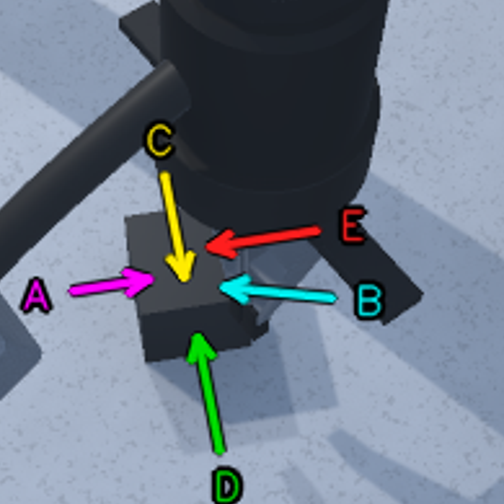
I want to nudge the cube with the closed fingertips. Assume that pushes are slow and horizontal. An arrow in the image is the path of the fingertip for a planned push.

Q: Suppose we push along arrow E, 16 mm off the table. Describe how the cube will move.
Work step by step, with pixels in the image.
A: The push goes from (316, 230) to (210, 246).
In the image, it goes mostly left.
The center of mass is at (189, 282). Projected to the push's height, it's at (189, 290).
The push's line passes above the center of mass.
Pushing left, above the center of mass, turns it counterclockwise.
Answer: It slides, and turns counterclockwise by about 20° (seen from above).
